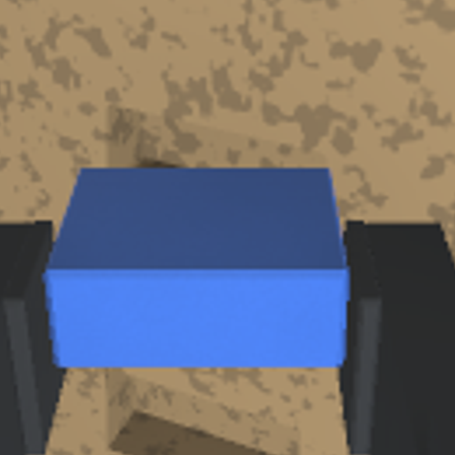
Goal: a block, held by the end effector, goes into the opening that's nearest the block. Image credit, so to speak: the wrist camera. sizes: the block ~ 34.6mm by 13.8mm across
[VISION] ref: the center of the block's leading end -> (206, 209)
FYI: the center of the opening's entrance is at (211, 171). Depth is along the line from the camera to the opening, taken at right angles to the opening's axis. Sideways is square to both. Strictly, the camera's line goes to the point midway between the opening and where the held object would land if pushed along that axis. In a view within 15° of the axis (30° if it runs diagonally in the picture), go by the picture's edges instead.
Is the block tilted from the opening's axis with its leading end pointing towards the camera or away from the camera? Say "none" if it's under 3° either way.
away
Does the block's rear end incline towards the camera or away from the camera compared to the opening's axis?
towards
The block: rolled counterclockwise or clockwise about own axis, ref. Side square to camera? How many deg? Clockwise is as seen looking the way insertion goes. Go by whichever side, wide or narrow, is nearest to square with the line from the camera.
counterclockwise, 5°
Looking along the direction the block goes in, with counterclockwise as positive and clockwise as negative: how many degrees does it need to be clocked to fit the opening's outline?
-4°
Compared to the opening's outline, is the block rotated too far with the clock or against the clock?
against
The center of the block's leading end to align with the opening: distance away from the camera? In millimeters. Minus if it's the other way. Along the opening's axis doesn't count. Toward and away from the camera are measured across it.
2.6
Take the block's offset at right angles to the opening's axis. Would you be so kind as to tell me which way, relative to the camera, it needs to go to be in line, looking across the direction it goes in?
Away from the camera
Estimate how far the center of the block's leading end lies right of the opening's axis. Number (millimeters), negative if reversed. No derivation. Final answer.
3.0
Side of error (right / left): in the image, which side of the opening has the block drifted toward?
Right
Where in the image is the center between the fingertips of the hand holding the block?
(200, 293)
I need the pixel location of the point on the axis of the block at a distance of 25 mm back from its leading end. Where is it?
(198, 312)
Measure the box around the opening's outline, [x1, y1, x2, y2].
[106, 103, 328, 241]
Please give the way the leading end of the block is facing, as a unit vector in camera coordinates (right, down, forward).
[0.00, -0.47, 0.88]
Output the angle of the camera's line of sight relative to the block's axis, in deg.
29°
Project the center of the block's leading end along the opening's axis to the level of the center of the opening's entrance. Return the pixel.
(235, 174)
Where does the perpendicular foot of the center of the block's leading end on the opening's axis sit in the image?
(180, 205)
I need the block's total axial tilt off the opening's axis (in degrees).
21°
